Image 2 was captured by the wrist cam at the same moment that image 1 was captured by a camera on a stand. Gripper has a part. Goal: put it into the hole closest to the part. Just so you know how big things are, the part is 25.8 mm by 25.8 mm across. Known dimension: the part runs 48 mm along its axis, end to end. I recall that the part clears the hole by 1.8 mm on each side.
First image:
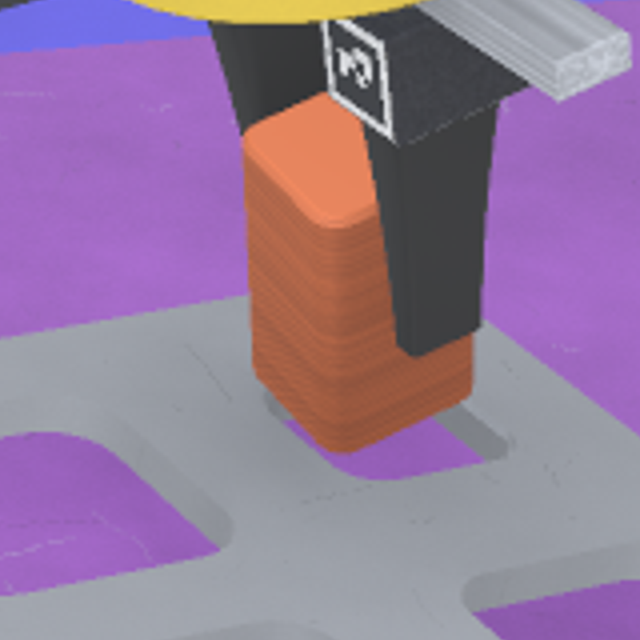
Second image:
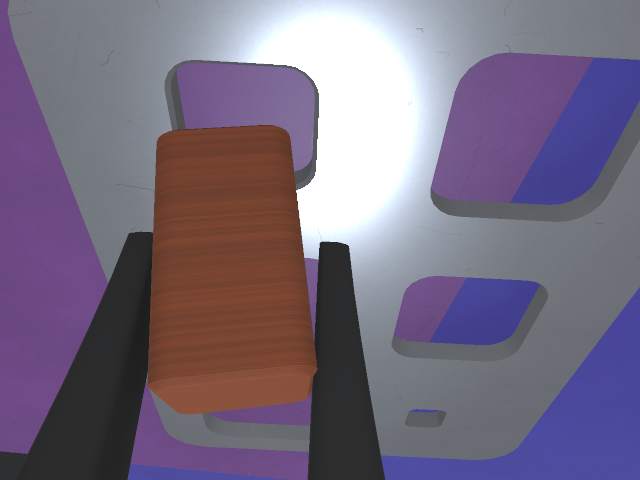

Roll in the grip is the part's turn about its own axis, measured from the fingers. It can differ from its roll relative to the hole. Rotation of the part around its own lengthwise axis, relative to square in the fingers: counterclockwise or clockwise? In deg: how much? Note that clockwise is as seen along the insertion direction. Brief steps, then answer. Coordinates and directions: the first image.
Across its tip, its midline runs from (294, 412) to (429, 349)
Square in the fingers, that would run from (295, 414) to (428, 348)
So it's rolled about 1° clockwise
Final answer: Clockwise, 1°

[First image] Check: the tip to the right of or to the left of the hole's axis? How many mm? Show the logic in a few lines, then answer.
Tip at (362, 381), hole at (388, 420)
Gap along the axis ≈ 6.1 mm
Pushed straight in, it lands at (355, 416)
Its miss has a component of 32.8 px left
Scale that way ≈ 6.78 px/mm
Offset = 32.8 / 6.78 = 4.8 mm
Final answer: Left, 4.8 mm

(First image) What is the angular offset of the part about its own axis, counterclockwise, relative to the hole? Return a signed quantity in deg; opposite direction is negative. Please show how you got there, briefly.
Across its tip, its midline runs from (294, 412) to (429, 349)
Matched to the hole, that would run from (294, 412) to (429, 349)
So it's rolled about 0°
Final answer: 0

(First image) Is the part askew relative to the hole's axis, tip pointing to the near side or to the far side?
Far side

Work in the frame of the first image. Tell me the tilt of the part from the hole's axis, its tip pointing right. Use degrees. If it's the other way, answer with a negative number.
8

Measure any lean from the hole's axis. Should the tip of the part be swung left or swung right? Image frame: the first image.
It should be swung left.
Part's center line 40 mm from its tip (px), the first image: (357, 184)
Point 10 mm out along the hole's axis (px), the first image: (399, 362)
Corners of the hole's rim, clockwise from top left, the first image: (252, 391), (414, 361), (526, 450), (360, 483)
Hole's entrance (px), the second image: (244, 132)
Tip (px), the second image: (228, 163)
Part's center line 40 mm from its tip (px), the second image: (237, 349)
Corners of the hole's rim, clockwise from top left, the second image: (164, 63), (315, 71), (311, 189), (186, 183)
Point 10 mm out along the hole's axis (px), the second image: (237, 159)
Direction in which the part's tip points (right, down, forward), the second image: [-0.12, -0.88, 0.46]
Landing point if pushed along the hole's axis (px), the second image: (233, 147)
